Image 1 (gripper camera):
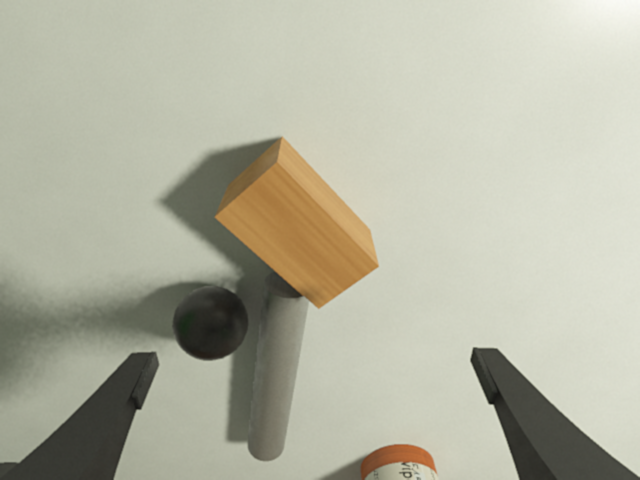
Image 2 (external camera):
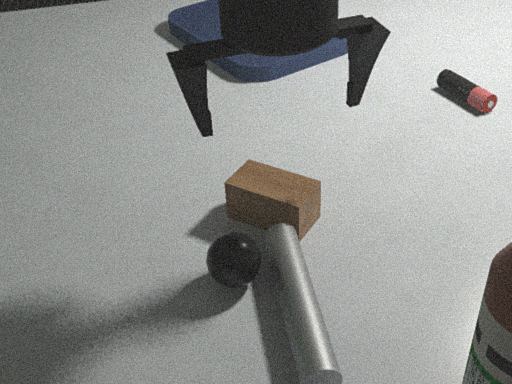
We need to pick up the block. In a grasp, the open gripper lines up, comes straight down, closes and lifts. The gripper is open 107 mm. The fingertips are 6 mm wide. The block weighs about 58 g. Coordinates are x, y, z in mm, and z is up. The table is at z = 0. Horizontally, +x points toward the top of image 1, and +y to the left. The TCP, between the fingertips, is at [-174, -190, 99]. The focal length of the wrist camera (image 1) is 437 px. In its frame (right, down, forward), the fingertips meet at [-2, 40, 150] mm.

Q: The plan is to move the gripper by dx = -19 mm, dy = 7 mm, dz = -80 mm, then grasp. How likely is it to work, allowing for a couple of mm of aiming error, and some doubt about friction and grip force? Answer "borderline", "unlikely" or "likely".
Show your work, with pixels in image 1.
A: Open fingertips: [197, 272] and [402, 270]
Their height above the table: 19 mm
Way in: clear.
The fingers overlap it by 18 mm from their tips.
They meet a corner or a slope.
That's too steep for friction to hold.
Answer: unlikely
